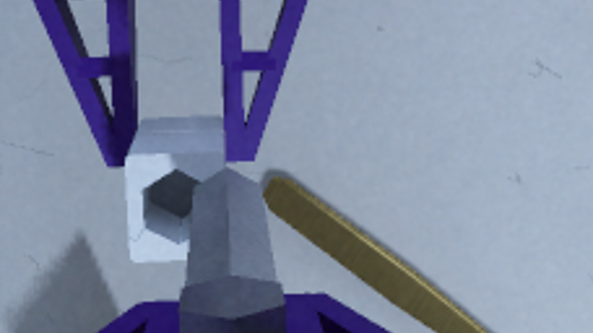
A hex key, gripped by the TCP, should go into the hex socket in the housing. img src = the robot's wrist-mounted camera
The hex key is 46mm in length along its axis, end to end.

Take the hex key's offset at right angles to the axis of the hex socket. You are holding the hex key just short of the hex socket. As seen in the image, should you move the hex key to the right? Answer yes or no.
No
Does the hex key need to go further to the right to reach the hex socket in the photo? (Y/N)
N
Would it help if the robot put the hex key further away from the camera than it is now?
Yes
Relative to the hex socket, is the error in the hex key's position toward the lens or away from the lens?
Toward the lens
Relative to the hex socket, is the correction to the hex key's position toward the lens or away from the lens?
Away from the lens
